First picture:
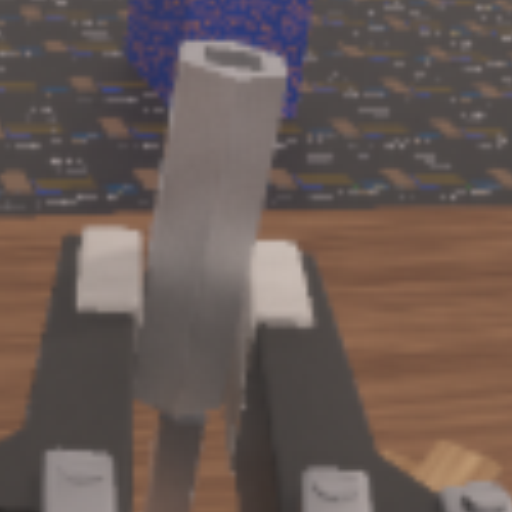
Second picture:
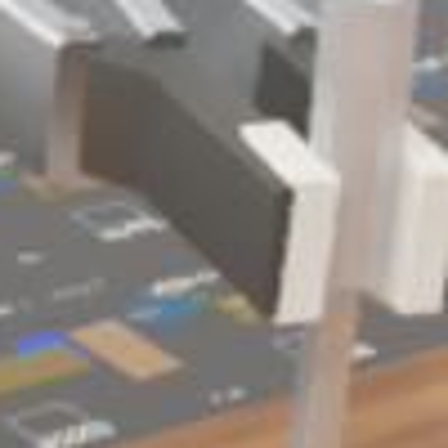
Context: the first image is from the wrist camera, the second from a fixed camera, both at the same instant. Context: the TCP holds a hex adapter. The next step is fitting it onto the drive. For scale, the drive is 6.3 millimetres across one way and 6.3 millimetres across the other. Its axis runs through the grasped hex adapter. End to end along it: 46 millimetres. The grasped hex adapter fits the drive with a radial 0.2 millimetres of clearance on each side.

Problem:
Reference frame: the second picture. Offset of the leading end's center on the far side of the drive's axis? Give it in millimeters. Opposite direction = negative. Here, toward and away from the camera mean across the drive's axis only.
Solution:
+0.6
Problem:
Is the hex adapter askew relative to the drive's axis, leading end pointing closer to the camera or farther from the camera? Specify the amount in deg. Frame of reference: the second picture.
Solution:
1° farther
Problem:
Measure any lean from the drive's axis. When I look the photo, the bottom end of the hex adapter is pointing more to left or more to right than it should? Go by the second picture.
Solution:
right
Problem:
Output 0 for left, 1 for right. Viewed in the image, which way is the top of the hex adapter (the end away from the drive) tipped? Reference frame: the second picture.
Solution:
0
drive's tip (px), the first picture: (182, 408)
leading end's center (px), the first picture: (173, 389)
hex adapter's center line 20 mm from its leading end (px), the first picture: (198, 256)
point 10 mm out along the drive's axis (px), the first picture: (192, 344)
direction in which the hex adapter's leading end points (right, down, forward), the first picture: [-0.09, 0.83, 0.56]
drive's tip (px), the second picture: (334, 287)
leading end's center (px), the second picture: (345, 270)
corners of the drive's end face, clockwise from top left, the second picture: (306, 280), (343, 276), (361, 294), (324, 298)
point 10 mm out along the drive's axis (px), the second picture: (341, 228)
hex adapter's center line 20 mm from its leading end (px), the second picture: (356, 150)
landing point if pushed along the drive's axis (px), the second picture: (343, 286)
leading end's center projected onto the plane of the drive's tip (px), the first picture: (171, 407)
